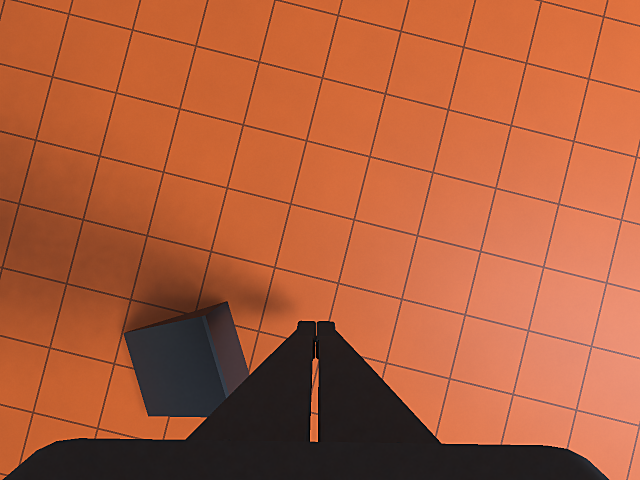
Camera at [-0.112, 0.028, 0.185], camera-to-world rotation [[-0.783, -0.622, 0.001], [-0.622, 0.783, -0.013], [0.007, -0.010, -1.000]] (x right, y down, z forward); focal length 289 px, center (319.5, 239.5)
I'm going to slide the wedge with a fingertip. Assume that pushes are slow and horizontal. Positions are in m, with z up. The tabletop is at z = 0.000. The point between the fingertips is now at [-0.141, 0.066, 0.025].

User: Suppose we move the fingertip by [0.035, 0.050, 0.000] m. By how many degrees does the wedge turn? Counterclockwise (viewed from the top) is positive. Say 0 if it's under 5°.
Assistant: 0
